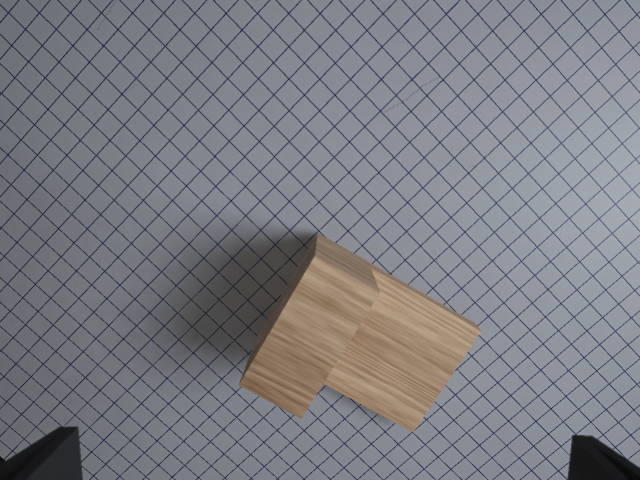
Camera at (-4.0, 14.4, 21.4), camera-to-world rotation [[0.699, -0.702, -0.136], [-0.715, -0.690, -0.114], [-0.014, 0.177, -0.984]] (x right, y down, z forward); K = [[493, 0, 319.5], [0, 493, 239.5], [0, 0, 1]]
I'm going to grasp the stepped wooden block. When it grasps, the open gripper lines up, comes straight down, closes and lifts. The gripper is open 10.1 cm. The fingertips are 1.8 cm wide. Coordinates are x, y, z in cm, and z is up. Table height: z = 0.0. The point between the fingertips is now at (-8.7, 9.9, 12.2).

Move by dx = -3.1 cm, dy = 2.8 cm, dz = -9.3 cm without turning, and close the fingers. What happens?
A finger hits the stepped wooden block on the way in.

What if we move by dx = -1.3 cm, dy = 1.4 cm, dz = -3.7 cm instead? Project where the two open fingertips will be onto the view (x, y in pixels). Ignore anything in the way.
(79, 379) and (436, 384)

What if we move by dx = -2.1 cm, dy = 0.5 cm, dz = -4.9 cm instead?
(102, 400) and (428, 405)

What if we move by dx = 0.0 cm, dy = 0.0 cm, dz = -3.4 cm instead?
(141, 388) and (508, 394)
